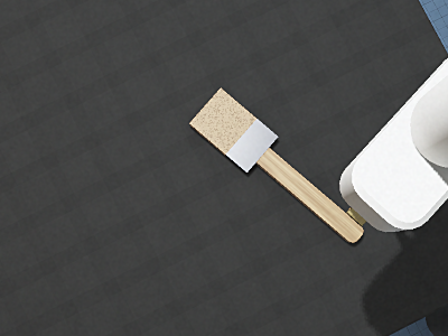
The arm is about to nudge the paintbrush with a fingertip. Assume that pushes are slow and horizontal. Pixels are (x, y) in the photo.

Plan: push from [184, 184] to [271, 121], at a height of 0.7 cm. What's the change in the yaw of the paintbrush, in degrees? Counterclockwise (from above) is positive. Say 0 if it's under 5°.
-30
